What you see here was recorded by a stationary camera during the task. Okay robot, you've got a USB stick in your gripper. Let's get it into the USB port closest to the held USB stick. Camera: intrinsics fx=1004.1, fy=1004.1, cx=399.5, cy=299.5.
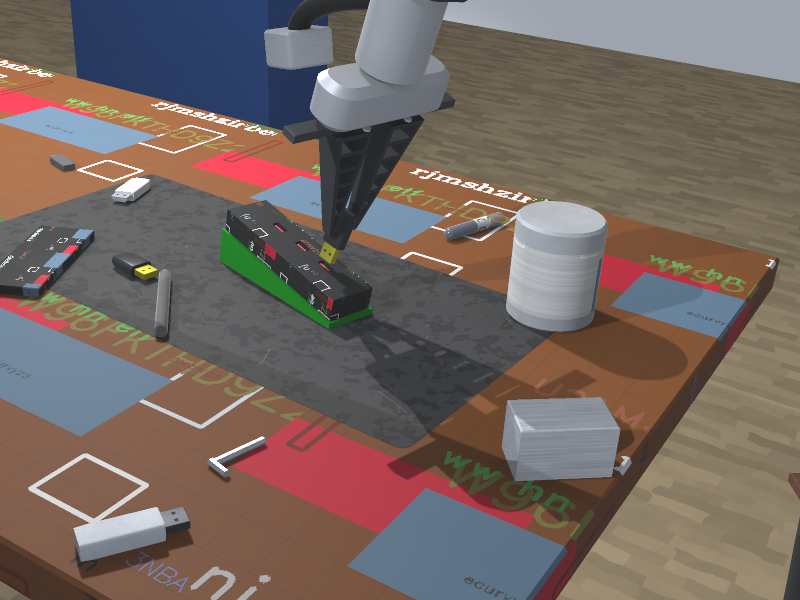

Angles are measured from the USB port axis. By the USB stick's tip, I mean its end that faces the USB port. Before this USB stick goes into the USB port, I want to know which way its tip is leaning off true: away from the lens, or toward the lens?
Toward the lens

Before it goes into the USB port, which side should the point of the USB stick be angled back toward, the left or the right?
It should be angled back toward the right.
